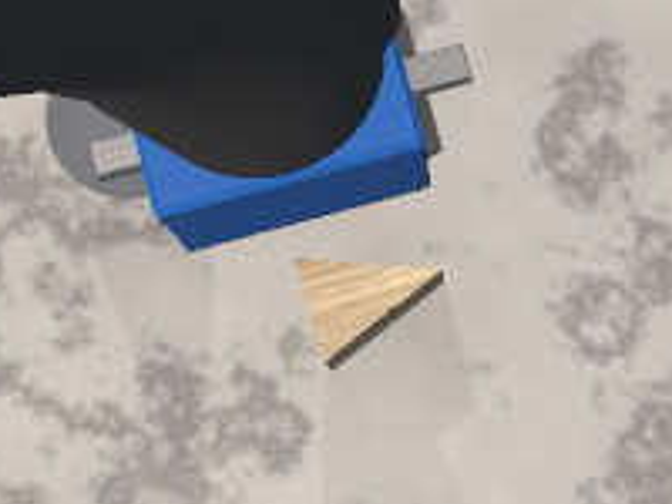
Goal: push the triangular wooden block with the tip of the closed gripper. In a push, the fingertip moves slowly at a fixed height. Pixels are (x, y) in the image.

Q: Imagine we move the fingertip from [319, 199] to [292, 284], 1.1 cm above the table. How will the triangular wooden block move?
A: It slides, and turns counterclockwise by about 35° (seen from above).

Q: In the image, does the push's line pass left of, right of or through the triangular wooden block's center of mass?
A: Left of it

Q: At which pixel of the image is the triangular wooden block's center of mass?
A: [356, 302]

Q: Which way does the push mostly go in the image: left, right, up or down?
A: down
